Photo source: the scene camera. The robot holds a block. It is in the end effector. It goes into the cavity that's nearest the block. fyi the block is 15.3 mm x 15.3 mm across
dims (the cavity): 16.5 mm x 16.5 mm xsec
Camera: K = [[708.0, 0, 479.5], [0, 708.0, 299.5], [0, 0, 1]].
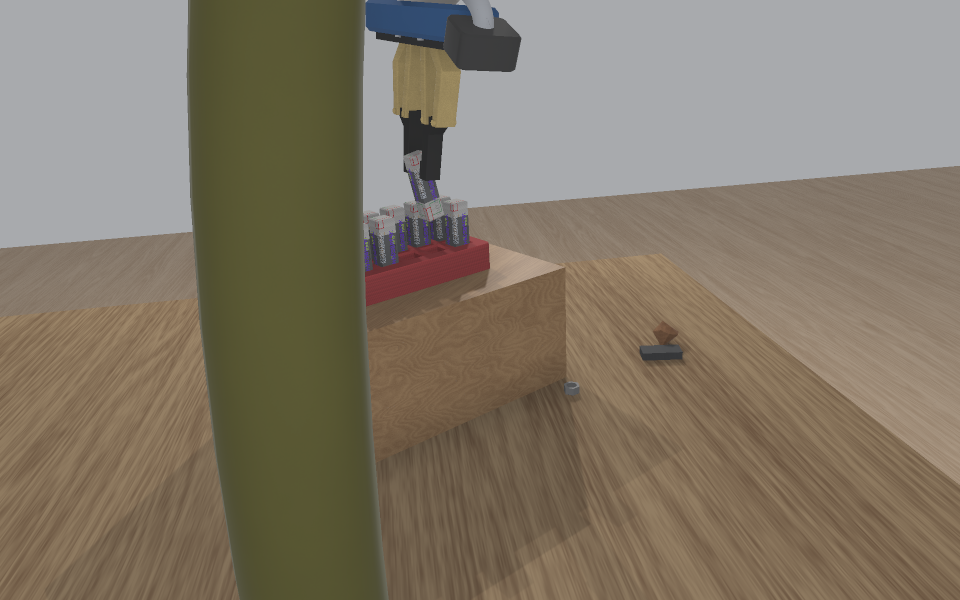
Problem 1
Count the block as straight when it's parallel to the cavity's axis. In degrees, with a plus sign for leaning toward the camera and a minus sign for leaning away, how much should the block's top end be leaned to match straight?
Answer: -6°
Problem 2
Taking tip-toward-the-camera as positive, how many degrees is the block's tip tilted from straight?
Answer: -6 degrees
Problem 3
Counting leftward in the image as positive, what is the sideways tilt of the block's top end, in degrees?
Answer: 10°
